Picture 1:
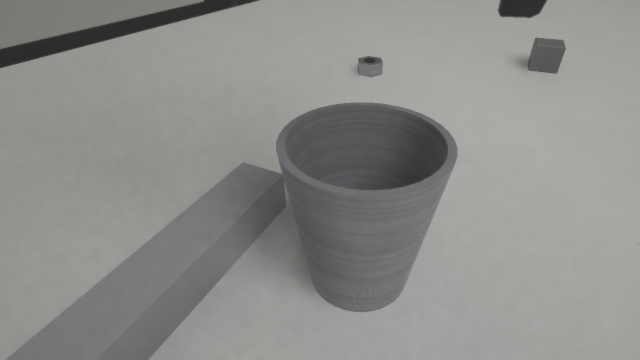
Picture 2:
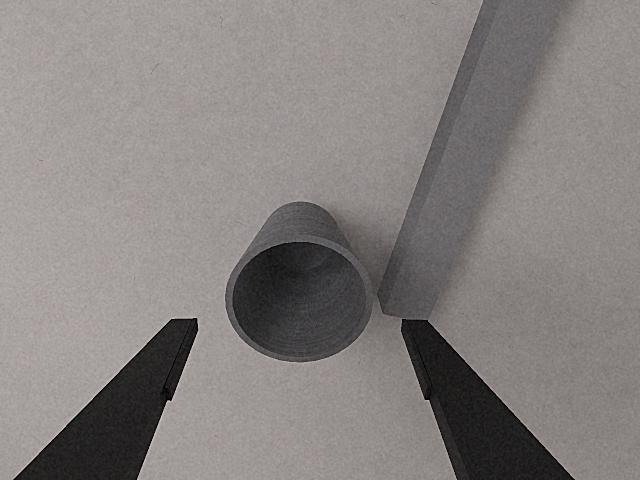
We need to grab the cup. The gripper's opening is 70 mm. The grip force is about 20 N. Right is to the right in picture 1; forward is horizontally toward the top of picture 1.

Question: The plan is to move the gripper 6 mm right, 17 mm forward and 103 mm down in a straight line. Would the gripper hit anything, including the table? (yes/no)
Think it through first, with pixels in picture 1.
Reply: Path of the gripper's tip: [357, 9] to [360, 237]
Height above the table: 135 mm to 32 mm
After 74 mm, a finger hits the cup at [276, 144].
Answer: yes
